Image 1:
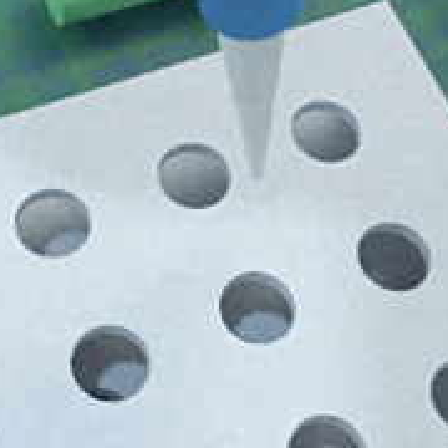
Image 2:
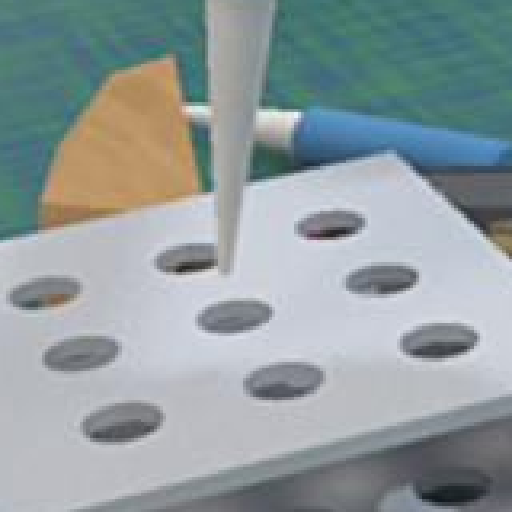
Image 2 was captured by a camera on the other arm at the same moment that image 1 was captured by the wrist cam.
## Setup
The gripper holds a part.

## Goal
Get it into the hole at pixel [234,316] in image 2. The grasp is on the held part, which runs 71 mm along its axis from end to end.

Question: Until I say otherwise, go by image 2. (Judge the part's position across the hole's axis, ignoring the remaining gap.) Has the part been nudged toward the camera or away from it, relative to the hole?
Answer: Toward it
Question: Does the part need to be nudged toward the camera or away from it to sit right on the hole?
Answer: Away from it
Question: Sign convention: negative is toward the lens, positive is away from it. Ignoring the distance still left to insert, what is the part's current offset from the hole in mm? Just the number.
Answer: -11
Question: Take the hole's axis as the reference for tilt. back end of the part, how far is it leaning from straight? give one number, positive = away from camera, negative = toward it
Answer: -2°
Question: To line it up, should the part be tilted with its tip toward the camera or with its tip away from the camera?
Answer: Tilt it 2° with its tip toward the camera.
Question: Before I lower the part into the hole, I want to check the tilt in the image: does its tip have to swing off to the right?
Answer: Yes
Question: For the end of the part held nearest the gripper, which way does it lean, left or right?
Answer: right
